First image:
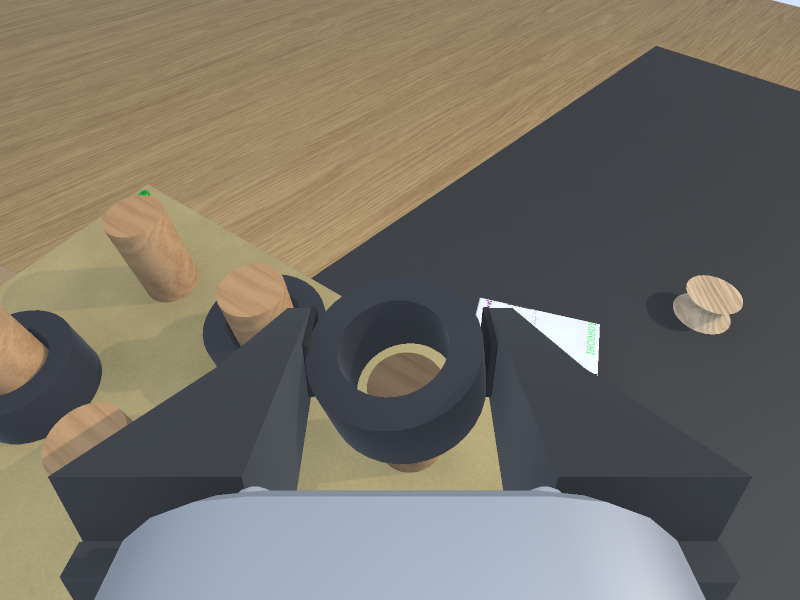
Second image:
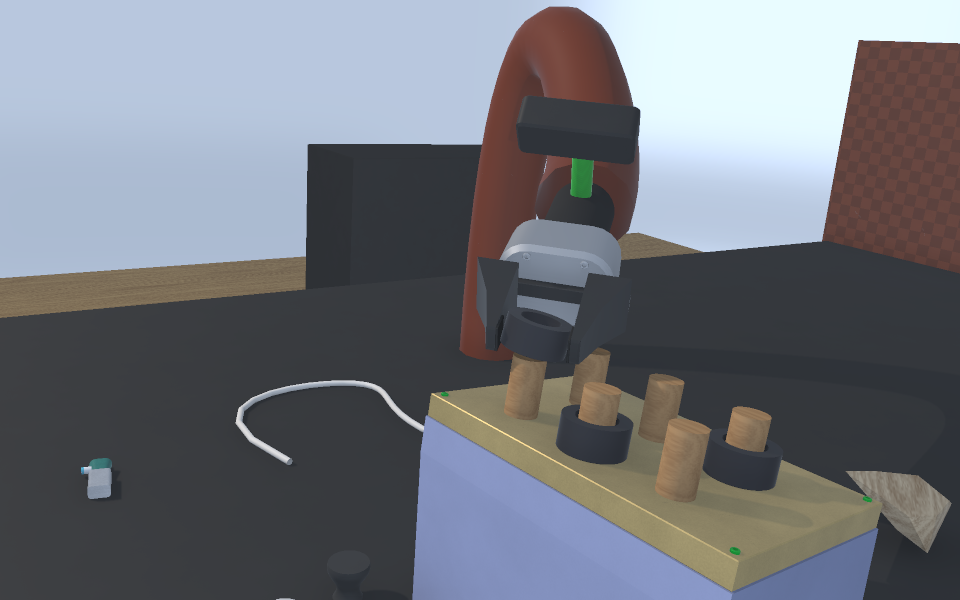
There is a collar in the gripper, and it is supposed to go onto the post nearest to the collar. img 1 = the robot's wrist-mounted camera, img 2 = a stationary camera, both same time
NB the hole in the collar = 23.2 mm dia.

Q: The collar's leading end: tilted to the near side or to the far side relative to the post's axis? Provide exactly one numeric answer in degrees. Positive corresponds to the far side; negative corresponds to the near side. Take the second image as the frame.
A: 1

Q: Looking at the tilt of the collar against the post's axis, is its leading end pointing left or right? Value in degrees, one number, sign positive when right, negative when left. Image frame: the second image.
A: -7

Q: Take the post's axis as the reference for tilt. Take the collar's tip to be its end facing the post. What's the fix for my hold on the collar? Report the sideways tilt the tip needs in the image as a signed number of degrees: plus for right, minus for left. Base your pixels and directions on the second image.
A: 7°

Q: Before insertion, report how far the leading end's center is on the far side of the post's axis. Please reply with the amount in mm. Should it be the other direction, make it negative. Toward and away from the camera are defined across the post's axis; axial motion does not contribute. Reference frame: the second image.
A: 1.9

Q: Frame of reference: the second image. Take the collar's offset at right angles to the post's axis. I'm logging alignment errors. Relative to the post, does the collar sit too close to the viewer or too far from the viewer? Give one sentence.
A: It sits too far from the viewer.

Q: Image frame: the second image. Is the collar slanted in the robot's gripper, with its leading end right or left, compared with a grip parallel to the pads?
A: Left
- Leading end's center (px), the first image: (405, 386)
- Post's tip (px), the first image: (406, 386)
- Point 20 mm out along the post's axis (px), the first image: (403, 341)
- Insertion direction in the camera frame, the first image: [0.04, 0.60, 0.80]
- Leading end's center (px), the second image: (532, 349)
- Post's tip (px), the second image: (530, 356)
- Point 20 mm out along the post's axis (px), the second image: (536, 321)
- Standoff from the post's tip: 3.9 mm
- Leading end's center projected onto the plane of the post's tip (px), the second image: (530, 355)
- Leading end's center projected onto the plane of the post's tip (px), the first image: (406, 393)

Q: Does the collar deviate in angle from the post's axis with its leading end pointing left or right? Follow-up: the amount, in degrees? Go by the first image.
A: 7° right

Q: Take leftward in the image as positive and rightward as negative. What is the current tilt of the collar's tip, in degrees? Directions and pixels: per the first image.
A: -7°
